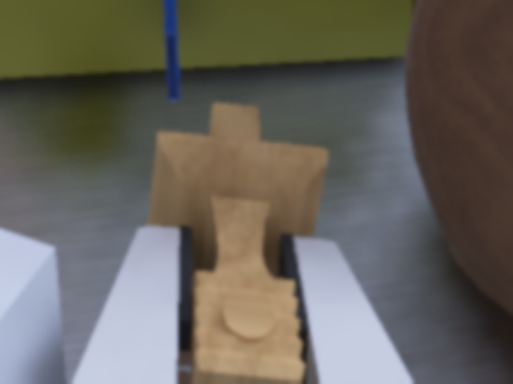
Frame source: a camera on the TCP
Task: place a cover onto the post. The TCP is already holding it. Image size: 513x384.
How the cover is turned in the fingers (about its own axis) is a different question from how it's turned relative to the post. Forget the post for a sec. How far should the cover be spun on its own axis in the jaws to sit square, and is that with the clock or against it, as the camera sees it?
2.6 degrees against the clock
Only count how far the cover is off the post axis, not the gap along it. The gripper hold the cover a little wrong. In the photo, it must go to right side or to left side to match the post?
Left side
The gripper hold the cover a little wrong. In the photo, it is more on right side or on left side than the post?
Right side
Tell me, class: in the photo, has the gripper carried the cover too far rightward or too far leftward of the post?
It has carried it too far rightward.
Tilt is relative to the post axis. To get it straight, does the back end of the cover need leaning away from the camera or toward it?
Toward the camera
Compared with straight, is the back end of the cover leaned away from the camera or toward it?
Away from the camera
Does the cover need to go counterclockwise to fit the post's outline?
Yes
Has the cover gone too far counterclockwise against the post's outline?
No
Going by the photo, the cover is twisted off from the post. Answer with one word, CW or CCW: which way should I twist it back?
CCW
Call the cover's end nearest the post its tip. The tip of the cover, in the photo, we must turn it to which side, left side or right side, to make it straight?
left
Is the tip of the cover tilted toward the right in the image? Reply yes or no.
yes
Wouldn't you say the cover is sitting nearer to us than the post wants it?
No
